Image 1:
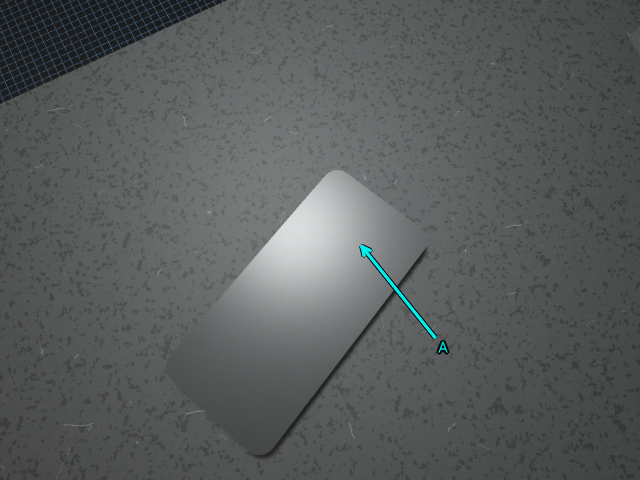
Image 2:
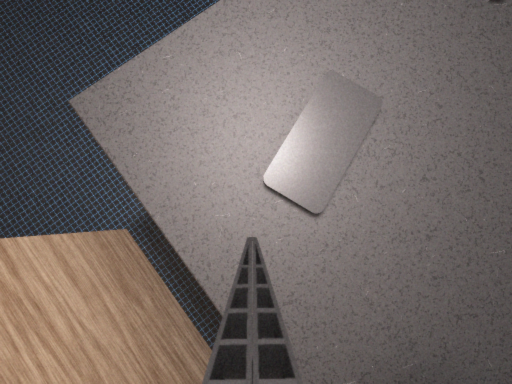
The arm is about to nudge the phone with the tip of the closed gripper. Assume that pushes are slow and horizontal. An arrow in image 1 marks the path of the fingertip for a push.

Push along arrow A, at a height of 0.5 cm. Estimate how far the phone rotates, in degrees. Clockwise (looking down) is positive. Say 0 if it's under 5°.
-20
